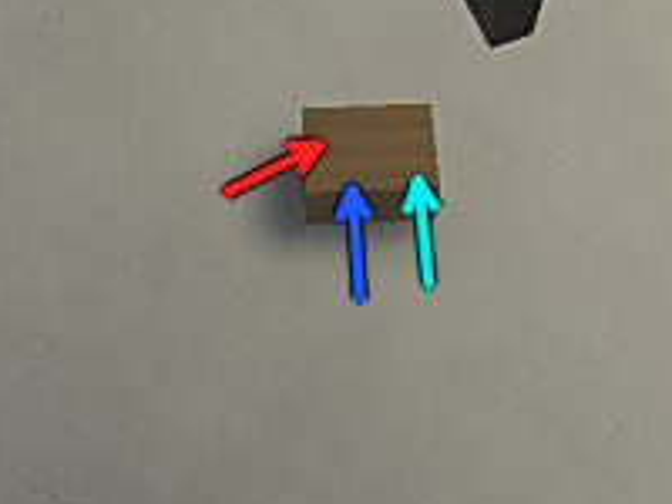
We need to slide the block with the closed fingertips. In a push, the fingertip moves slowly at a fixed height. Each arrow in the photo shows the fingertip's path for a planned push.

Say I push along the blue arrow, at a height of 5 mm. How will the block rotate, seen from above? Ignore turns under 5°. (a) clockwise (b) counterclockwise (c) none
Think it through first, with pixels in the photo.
The push goes from (359, 297) to (351, 189).
In the photo, it goes mostly up.
The center of mass is at (368, 163).
The push's line passes left of the center of mass.
Pushing up, left of the center of mass, turns it clockwise.
Answer: a
